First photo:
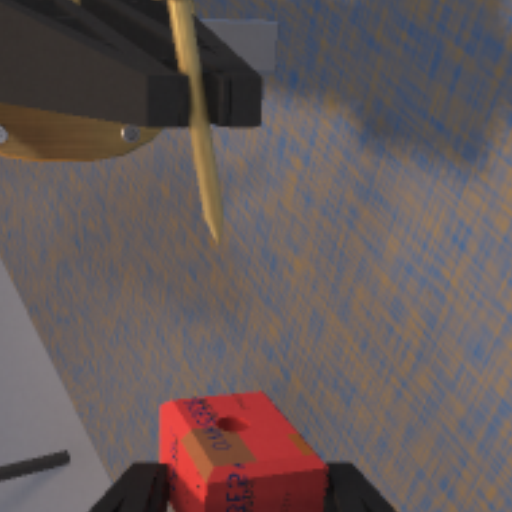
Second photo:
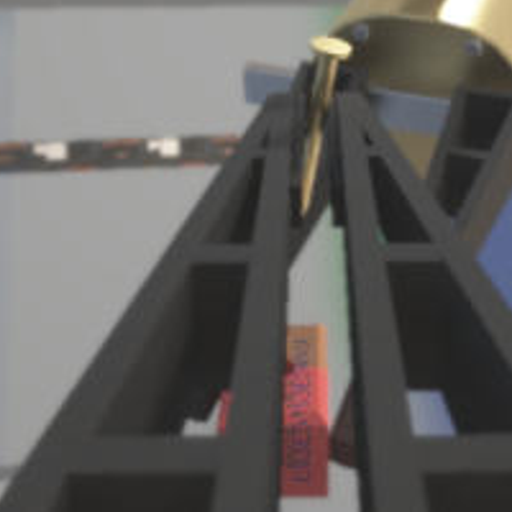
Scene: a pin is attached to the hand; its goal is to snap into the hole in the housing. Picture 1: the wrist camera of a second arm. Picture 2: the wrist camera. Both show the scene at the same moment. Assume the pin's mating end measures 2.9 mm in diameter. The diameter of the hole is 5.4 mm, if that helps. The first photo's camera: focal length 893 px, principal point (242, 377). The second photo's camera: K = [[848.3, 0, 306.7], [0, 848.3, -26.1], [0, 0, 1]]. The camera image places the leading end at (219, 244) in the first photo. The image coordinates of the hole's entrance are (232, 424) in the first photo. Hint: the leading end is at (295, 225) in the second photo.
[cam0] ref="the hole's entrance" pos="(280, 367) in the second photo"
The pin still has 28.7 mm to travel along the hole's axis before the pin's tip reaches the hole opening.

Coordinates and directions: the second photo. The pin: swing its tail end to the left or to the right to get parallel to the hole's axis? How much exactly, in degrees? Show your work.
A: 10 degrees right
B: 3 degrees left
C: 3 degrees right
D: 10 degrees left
Leading end at (295, 225)
30 mm back along its center line: (326, 68)
If it were straight, that would be at (292, 61)
The difference has a component of 33.1 px to the right
At about 6.11 px/mm, that's 33.1 / 6.11 = 5.4 mm
Its tail end leans asin(5.4 / 30) = 10° that way, so its leading end points to the left
Final answer: D

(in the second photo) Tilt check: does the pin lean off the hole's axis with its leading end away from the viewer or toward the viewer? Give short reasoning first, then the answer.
If it were straight, the pin would be seen about 60° from end-on
It's seen about 57° from end-on
Its tail end leans 60 - 57 = 3° toward the viewer, so its leading end points away from the viewer
Final answer: away
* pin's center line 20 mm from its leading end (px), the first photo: (195, 100)
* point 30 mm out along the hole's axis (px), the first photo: (241, 235)
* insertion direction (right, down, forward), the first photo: [-0.04, 0.92, 0.40]
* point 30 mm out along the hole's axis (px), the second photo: (277, 217)
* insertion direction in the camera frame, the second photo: [0.01, 0.97, 0.23]
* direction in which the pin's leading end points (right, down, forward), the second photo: [-0.17, 0.94, 0.29]
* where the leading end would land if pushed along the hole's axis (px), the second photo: (297, 369)
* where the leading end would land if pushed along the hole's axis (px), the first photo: (212, 425)
